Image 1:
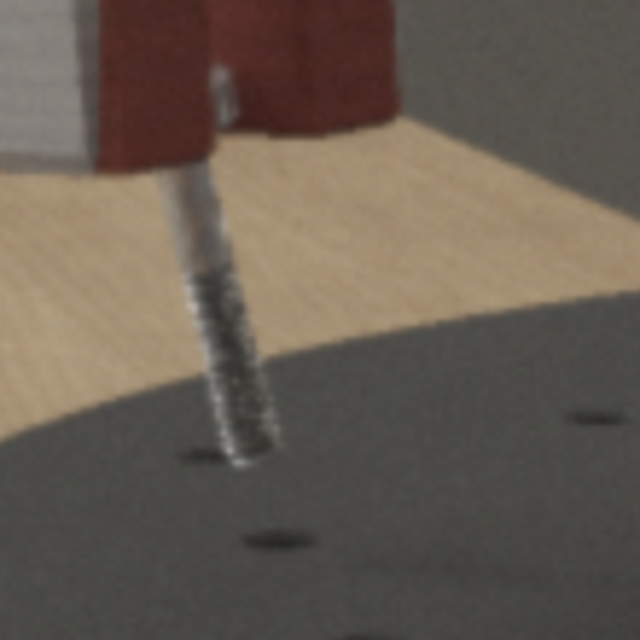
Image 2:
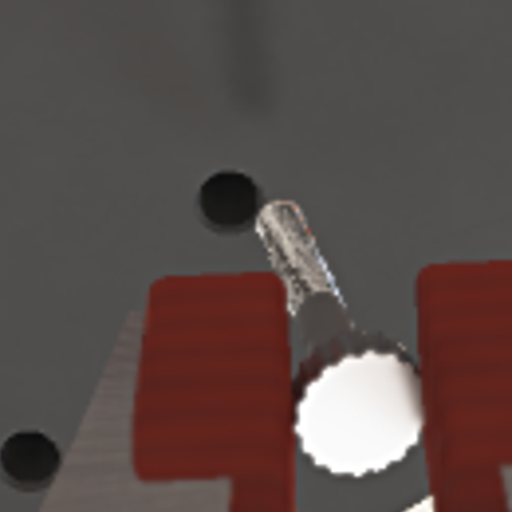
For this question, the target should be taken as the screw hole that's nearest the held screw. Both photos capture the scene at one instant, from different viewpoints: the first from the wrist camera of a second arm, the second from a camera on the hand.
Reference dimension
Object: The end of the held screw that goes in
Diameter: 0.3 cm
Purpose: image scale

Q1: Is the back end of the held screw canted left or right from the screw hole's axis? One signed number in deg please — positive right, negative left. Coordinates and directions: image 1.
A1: -10

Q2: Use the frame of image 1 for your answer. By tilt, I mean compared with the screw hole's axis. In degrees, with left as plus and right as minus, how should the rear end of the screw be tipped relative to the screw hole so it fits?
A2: -10°

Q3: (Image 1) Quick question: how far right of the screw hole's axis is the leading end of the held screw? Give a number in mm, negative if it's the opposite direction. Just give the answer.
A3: -1.3

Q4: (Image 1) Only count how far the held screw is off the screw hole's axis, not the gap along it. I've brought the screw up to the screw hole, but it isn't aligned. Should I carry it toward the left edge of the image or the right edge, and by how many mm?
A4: The right edge, 1.3 mm

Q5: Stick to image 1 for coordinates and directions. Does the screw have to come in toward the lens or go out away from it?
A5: out

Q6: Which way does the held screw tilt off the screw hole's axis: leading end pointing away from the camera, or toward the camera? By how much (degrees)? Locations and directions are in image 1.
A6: away, 8 degrees

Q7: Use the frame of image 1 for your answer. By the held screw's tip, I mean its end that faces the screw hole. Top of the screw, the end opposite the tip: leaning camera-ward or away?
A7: Camera-ward

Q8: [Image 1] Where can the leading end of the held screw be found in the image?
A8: [256, 454]

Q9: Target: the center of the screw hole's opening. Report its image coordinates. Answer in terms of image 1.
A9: [286, 538]

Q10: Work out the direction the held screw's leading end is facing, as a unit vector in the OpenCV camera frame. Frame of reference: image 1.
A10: [0.24, 0.95, 0.18]

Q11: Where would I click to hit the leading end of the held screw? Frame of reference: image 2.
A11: [279, 219]

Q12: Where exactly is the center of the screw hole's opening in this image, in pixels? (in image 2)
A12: [228, 201]

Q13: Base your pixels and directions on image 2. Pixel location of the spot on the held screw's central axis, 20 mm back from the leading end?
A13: [363, 412]

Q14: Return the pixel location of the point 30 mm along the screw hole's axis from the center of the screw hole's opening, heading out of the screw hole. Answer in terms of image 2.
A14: [211, 494]

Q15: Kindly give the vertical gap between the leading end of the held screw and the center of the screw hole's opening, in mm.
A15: 5.3 mm

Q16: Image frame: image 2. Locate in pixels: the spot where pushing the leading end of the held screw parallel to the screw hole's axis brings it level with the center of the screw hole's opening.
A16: [279, 180]

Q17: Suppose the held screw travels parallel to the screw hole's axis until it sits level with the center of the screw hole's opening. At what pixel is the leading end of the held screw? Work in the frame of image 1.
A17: [263, 555]
